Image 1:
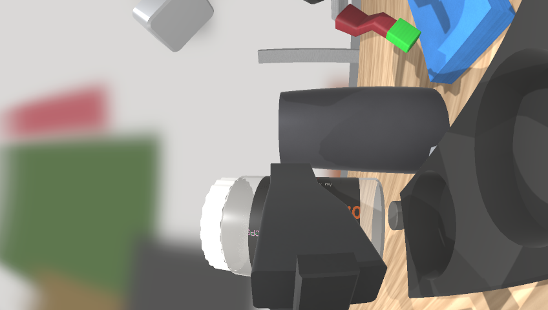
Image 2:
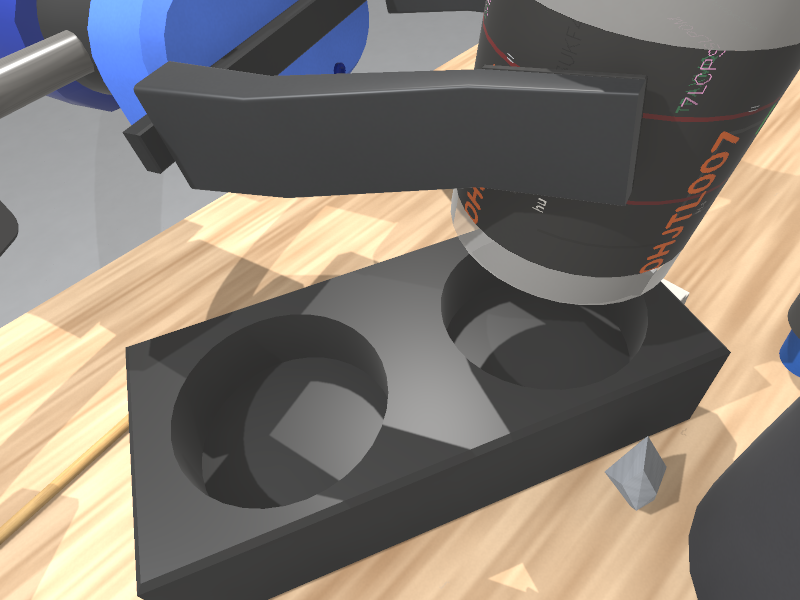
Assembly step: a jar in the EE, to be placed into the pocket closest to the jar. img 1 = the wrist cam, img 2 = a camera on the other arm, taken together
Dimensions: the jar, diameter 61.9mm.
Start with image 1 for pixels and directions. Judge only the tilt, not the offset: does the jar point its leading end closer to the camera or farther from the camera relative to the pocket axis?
closer
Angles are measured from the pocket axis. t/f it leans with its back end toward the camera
false
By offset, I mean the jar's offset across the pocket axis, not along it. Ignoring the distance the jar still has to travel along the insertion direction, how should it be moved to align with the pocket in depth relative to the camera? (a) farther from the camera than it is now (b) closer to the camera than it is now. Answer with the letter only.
b
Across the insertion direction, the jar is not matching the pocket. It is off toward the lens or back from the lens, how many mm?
Back from the lens, 2.5 mm.
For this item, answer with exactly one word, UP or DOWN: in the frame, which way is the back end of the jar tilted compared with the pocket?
UP
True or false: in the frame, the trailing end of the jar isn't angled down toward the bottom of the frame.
True
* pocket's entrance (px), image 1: (427, 225)
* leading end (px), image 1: (377, 231)
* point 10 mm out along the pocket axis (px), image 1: (412, 226)
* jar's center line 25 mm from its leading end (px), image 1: (334, 230)
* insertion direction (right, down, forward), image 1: [0.99, 0.00, -0.11]
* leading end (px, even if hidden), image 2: (558, 223)
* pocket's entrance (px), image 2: (541, 303)
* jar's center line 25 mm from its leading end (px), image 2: (587, 149)
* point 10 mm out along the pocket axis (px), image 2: (544, 282)
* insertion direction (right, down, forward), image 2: [0.09, 0.66, 0.75]
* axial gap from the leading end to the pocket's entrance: 31.6 mm
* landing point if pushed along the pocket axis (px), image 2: (546, 297)
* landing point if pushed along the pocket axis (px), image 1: (426, 229)
